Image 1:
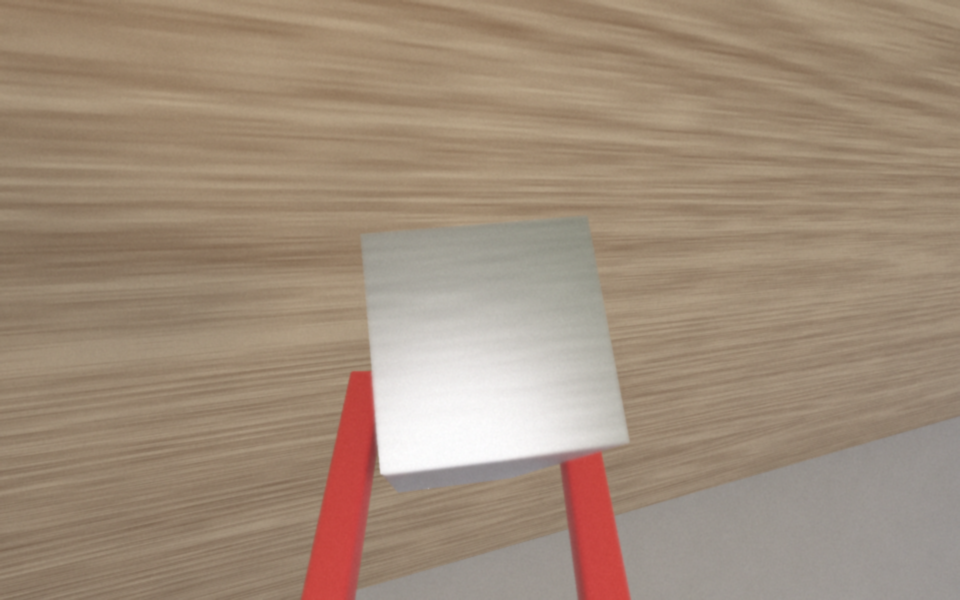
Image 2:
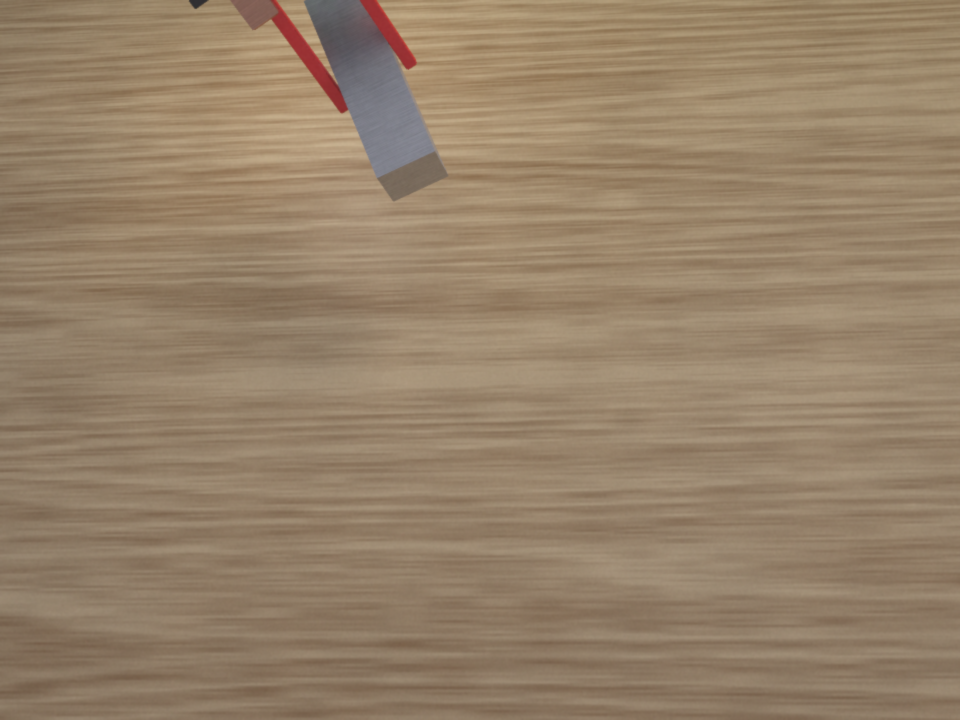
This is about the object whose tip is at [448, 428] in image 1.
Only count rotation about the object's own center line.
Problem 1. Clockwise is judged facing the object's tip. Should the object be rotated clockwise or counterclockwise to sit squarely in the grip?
Counterclockwise
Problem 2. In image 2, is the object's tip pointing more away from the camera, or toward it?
Toward
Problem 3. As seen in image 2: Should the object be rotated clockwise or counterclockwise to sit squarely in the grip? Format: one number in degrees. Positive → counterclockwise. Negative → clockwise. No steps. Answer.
7.2
